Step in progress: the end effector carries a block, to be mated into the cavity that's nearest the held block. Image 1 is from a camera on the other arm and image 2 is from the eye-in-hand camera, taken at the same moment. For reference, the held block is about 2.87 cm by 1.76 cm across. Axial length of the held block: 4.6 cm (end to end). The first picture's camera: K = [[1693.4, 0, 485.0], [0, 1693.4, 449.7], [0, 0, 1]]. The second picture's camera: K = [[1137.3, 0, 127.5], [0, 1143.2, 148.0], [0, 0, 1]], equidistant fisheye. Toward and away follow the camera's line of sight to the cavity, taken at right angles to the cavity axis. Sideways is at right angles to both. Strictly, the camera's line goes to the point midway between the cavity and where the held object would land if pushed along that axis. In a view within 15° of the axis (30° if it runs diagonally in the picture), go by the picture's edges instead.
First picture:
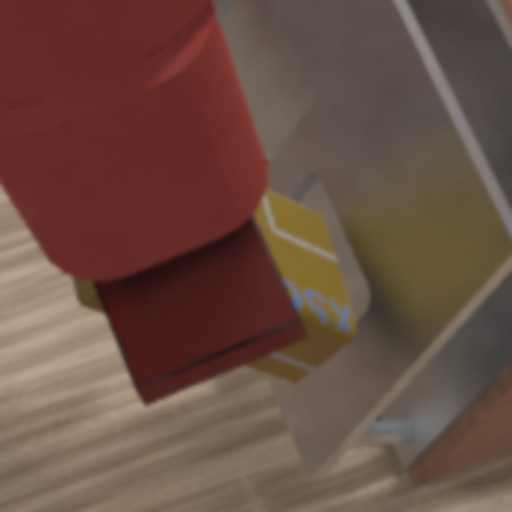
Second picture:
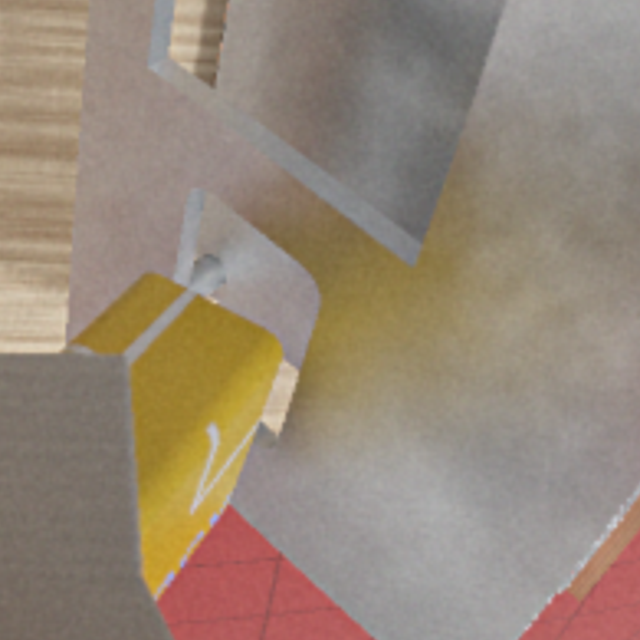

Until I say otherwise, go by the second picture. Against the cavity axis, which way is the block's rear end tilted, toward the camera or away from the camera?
Toward
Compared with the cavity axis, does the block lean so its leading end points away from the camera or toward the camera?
Away
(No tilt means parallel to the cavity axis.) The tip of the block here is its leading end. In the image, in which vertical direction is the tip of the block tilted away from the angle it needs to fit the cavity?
Up
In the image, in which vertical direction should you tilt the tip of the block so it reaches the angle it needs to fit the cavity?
Down
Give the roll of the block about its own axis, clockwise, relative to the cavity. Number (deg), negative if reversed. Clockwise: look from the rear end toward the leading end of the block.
-1
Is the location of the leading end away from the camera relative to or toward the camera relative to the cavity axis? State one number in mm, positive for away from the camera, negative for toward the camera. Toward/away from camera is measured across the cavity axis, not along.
7.0
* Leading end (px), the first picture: (306, 298)
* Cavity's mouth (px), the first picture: (319, 263)
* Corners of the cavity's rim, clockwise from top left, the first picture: (313, 165), (374, 300), (324, 360), (267, 229)
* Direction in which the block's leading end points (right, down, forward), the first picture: [0.63, 0.23, 0.74]
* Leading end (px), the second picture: (184, 398)
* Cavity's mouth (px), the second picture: (233, 326)
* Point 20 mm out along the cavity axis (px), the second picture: (92, 421)
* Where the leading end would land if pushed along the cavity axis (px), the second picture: (224, 370)
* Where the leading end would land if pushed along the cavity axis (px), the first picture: (334, 297)
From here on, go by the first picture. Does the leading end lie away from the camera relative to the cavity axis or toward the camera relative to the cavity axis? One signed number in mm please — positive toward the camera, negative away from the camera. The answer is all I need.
4.6
